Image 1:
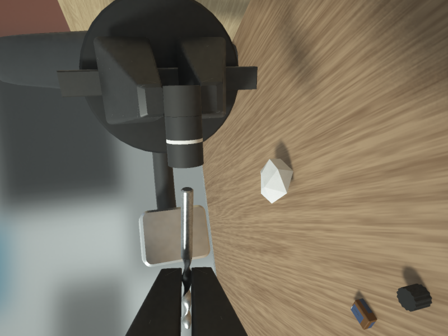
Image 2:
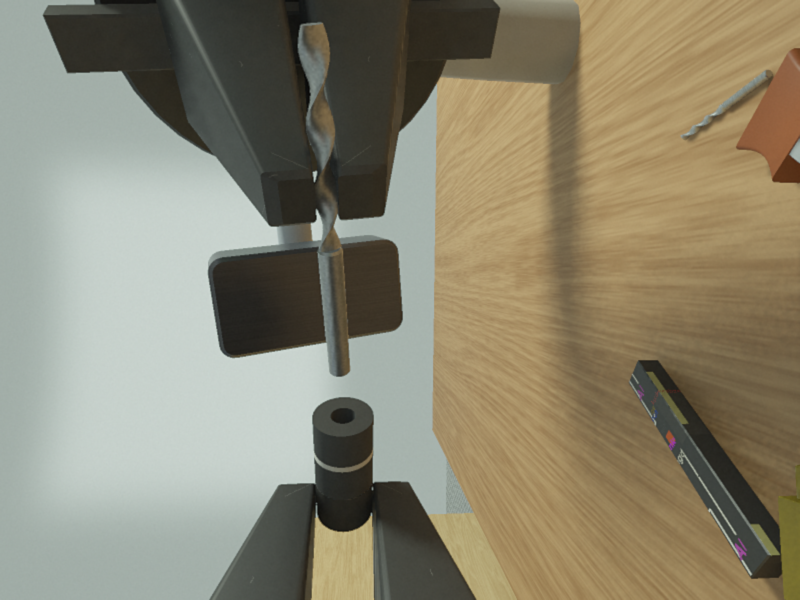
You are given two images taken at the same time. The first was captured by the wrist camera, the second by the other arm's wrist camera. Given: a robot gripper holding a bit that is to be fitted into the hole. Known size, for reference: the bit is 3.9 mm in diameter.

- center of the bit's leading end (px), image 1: [187, 189]
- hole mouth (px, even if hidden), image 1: [186, 164]
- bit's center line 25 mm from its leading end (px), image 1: [186, 255]
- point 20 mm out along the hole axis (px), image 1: [189, 222]
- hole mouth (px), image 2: [343, 415]
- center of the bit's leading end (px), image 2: [339, 371]
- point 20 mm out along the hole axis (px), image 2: [341, 319]
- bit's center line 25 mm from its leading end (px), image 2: [330, 251]
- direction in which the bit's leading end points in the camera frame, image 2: [0.00, 0.83, 0.55]
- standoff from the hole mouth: 7 mm
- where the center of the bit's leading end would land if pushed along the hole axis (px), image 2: [340, 402]
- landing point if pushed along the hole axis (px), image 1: [186, 166]
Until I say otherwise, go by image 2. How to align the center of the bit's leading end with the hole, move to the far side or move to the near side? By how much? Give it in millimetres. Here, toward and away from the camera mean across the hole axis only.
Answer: 4 mm to the near side
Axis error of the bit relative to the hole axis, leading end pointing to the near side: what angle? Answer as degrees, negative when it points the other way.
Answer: -7.1
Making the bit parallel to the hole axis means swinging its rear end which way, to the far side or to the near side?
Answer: far side
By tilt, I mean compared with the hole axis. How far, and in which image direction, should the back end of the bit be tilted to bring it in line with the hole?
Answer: 2.6° to the right
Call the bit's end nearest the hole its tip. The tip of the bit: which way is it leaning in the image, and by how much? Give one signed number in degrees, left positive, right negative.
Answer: -2.6°
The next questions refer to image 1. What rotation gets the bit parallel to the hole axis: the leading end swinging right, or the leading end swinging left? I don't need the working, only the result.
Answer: left
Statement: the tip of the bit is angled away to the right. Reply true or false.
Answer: true
